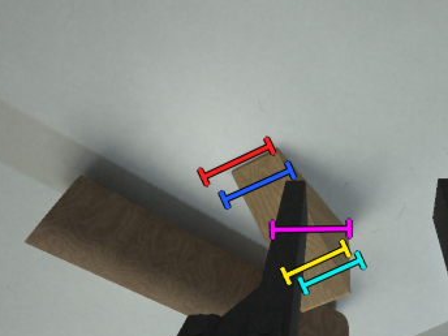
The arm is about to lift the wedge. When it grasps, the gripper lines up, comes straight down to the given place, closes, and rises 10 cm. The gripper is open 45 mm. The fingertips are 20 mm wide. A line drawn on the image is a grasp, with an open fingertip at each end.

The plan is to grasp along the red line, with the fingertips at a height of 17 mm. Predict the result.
The fingers miss it, and close on air.
